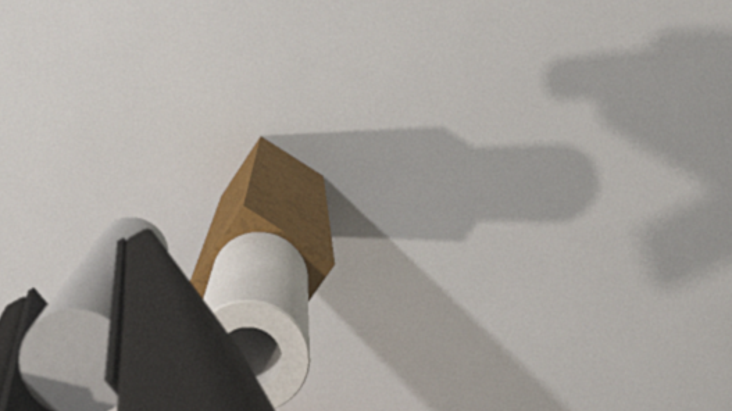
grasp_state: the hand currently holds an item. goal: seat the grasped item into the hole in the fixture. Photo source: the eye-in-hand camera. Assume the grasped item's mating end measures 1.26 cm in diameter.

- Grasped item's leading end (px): (132, 252)
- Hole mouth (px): (249, 357)
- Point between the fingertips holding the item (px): (111, 308)
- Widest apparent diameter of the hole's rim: 66 px
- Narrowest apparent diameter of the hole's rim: 61 px
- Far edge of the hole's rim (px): (239, 386)
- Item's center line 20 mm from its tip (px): (110, 297)
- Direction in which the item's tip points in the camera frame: [0.09, -0.18, 0.98]
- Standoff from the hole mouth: 26 mm
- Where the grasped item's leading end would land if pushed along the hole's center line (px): (157, 211)
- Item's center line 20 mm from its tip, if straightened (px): (105, 296)
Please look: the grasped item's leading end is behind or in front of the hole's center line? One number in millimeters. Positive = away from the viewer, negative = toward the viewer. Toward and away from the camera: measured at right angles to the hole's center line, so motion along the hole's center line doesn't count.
-23
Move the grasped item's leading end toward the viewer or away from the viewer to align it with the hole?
Away
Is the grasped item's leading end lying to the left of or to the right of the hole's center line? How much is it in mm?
25 mm left
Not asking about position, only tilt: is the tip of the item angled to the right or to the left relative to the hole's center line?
Left
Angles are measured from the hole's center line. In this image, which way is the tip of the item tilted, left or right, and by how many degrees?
Left, 2 degrees
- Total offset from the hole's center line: 34 mm
